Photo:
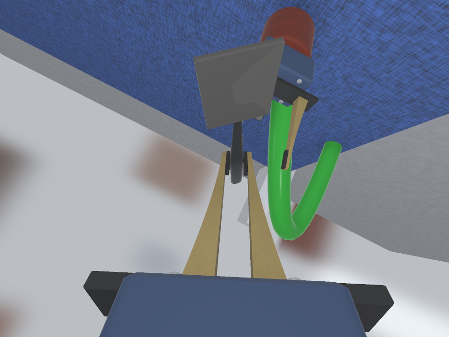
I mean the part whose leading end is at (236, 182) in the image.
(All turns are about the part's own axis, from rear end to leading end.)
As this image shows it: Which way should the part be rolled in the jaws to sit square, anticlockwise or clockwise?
Clockwise
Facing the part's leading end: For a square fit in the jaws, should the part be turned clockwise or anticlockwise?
Anticlockwise
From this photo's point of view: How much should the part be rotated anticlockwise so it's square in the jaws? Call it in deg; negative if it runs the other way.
-17.5
